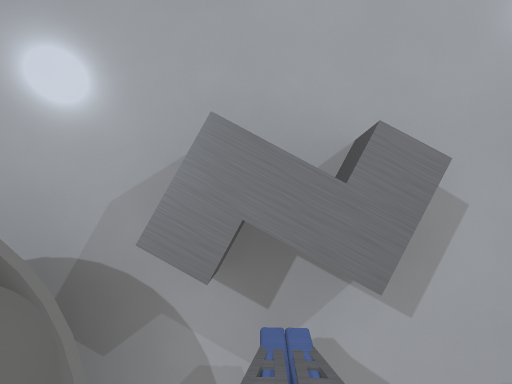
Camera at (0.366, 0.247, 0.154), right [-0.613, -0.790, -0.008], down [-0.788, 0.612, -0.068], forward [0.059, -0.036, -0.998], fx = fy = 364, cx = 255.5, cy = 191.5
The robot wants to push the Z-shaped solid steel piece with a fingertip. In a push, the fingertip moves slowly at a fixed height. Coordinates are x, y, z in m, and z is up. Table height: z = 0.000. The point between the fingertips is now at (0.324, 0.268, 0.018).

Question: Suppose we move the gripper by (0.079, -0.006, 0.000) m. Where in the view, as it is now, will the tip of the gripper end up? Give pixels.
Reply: (168, 164)

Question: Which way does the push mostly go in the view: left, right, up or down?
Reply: up

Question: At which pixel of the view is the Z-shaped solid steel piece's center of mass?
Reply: (290, 203)

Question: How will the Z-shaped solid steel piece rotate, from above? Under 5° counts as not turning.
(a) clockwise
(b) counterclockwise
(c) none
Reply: a

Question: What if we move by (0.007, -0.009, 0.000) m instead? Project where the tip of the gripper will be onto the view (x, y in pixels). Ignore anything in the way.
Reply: (293, 313)

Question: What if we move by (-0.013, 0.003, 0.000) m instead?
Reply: (300, 377)

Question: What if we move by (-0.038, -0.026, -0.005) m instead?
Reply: (399, 378)
